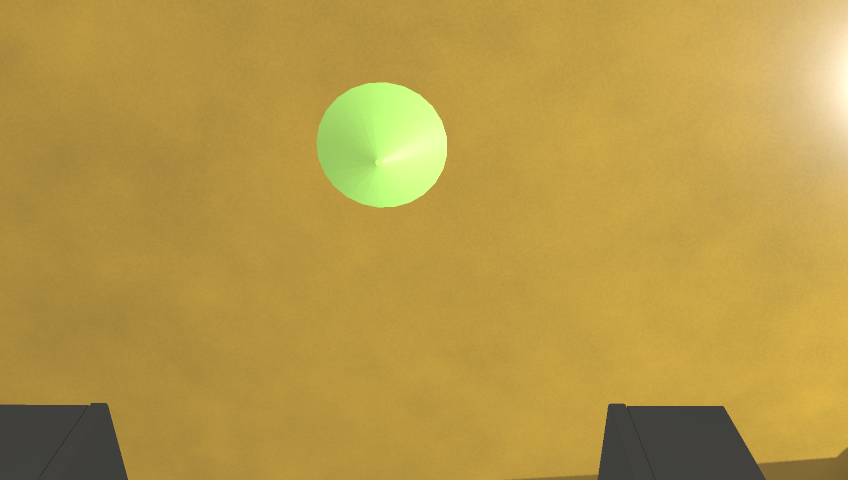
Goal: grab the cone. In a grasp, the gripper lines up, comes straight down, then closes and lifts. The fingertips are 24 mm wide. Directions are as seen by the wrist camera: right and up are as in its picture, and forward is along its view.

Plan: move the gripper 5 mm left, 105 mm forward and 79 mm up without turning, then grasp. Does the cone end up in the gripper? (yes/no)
no
